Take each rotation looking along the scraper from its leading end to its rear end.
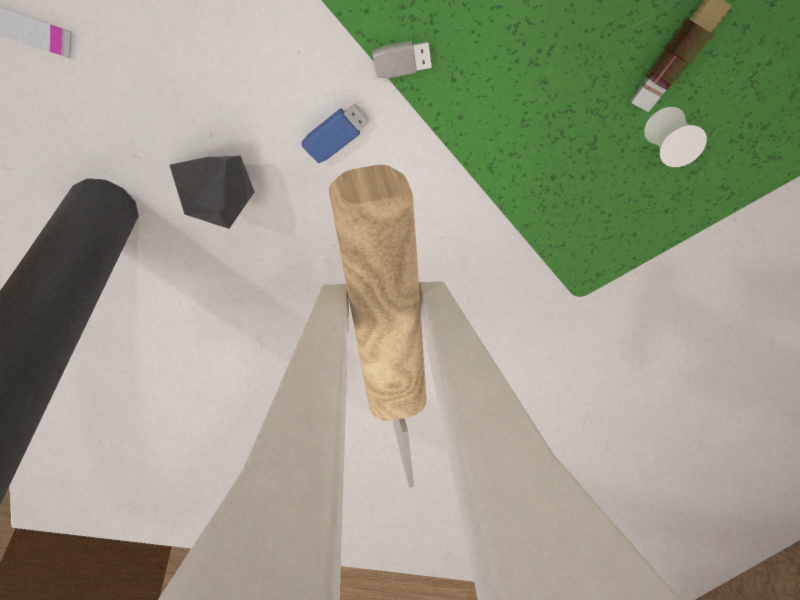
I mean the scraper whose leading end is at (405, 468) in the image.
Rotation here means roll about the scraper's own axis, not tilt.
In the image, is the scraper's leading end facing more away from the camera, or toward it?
Away
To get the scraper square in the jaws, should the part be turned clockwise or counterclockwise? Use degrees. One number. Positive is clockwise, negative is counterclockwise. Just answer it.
-9
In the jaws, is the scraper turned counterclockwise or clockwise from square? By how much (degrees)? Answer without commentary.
Clockwise, 9 deg
